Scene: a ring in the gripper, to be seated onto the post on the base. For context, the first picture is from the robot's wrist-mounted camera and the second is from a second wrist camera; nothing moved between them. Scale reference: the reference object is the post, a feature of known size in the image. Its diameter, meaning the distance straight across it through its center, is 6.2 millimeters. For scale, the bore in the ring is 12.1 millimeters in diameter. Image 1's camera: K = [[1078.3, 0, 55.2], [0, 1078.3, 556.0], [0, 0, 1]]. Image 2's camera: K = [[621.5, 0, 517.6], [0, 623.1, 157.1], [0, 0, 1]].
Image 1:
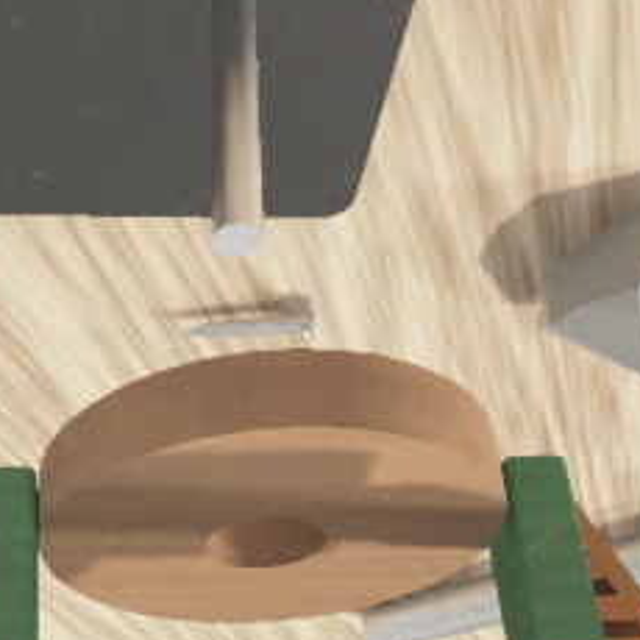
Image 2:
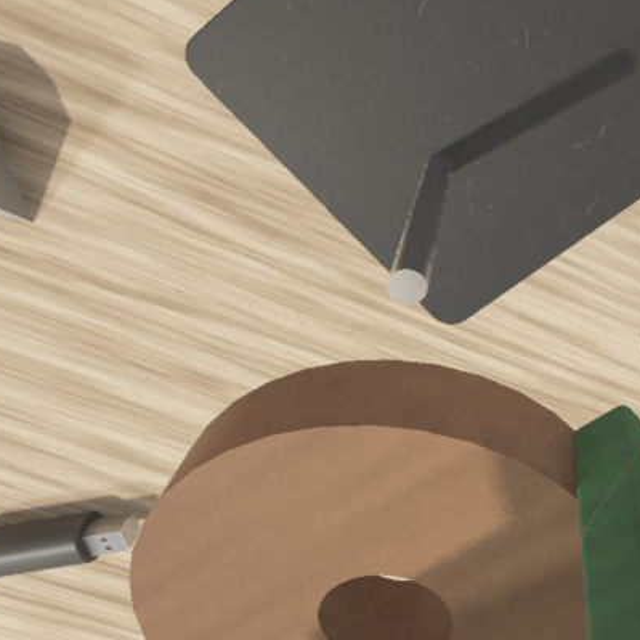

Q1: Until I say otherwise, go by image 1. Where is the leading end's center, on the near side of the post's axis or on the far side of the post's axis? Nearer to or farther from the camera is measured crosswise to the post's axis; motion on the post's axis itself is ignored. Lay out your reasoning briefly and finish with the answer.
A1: Image 1: leading end at (258, 474), post at (237, 240)
Image 2: leading end at (402, 539), post at (407, 287)
Let g be the gap along the axis, d the offset away from image 1's camera, and s the offset to the right in image 1
s ≈ 1.6 mm
In image 1 it looks 23.1 mm out along the axis: 0.76 g + 0.65 d = 23.1
In image 2 it looks 6.0 mm across the axis (right is positive): -0.88 d - 0.47 s = 6.0
Solving: g = 37.0 mm, d = -7.7 mm
So: near side

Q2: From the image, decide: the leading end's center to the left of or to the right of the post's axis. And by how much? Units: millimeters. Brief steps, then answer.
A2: Leading end at (258, 474), post at (237, 240)
Gap along the axis ≈ 37.0 mm
Pushed straight on, it lands at (249, 195)
Its miss has a component of 13.5 px right
Scale that way ≈ 8.51 px/mm
Offset = 13.5 / 8.51 = 1.6 mm
So: 1.6 mm right

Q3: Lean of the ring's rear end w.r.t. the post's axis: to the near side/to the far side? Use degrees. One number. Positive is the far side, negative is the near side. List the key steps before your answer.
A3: Leading end at (258, 474)
10 mm back along its center line: (266, 564)
If it were straight, that would be at (261, 564)
The difference has a component of 0.6 px to the far side
At about 4.14 px/mm, that's 0.6 / 4.14 = 0.1 mm
Its rear end leans asin(0.1 / 10) = 1° that way, so its leading end points to the near side
So: +1
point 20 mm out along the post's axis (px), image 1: (241, 377)
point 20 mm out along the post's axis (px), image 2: (383, 374)
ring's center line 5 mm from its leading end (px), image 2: (392, 589)
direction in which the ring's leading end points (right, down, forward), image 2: [0.02, -0.36, 0.93]
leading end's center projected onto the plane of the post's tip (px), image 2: (437, 322)
